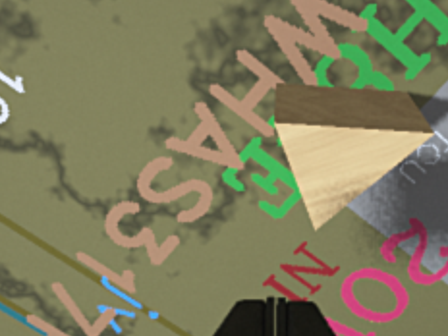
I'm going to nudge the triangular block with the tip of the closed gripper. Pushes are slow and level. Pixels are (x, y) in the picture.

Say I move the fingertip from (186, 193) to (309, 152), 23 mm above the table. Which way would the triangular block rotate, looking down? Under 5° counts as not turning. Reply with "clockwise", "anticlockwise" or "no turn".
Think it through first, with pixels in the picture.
In the picture, it goes mostly right.
The center of mass is at (335, 138). Projected to the push's height, it's at (336, 145).
The push's line passes through the center of mass.
Pushing right, through the center of mass, slides it with almost no turn.
Answer: no turn
